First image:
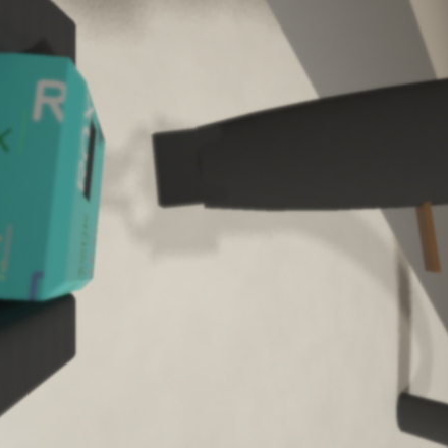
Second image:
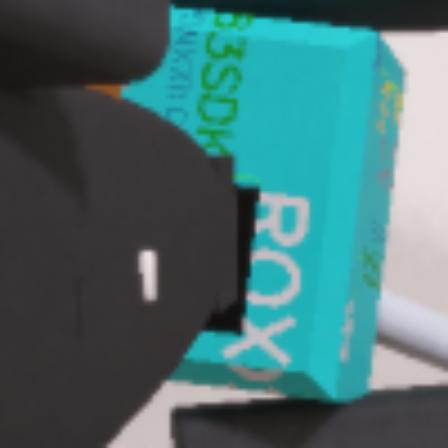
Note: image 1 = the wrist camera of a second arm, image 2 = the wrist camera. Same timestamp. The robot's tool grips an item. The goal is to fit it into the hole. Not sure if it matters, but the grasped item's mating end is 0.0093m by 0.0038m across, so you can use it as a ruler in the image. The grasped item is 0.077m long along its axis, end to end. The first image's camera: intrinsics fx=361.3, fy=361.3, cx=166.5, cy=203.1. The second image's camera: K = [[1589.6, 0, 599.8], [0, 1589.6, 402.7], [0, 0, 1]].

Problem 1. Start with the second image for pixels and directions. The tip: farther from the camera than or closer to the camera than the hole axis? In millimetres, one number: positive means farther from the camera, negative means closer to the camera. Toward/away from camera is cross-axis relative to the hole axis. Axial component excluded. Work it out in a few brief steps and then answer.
The second image: tip at [208, 226], hole at [216, 257]
The first image: tip at [155, 172], hole at [90, 160]
Let g be the gap along the axis, d the offset away from the second image's camera, and s the offset downward in the second image
s ≈ -1.8 mm
In the second image it looks 1.0 mm out along the axis: 0.27 g + 0.96 d + 0.03 s = 1.0
In the first image it looks 8.4 mm out along the axis: 0.99 g + 0.15 d + 0.08 s = 8.4
Solving: g = 8.8 mm, d = -1.4 mm
=> -1.4
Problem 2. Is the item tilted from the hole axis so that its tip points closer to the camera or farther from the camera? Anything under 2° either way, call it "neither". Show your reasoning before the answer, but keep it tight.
Tip at [208, 226]
30 mm back along its center line: [112, 260]
If it were straight, that would be at [34, 159]
The difference has a component of 102.1 px closer to the camera
At about 21.4 px/mm, that's 102.1 / 21.4 = 4.8 mm
Its back end leans asin(4.8 / 30) = 9° that way, so its tip points farther from the camera
=> farther
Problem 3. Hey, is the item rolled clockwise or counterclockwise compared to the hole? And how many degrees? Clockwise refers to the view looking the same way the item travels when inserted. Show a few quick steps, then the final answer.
Across its tip, its midline runs from [206, 158] to [209, 294]
Matched to the hole, that would run from [214, 158] to [202, 293]
So it's rolled about 6° counterclockwise
=> counterclockwise, 6°
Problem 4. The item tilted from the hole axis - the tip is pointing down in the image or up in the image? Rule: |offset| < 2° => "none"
up
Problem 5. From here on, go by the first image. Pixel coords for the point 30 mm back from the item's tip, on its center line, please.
[394, 146]
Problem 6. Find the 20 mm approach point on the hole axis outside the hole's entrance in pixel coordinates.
[237, 170]
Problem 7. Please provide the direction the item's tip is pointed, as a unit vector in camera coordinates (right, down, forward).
[-0.99, 0.10, 0.06]
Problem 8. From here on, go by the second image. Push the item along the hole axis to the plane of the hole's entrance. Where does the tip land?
[242, 239]
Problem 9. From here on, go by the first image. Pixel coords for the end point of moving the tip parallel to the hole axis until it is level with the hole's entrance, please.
[87, 167]
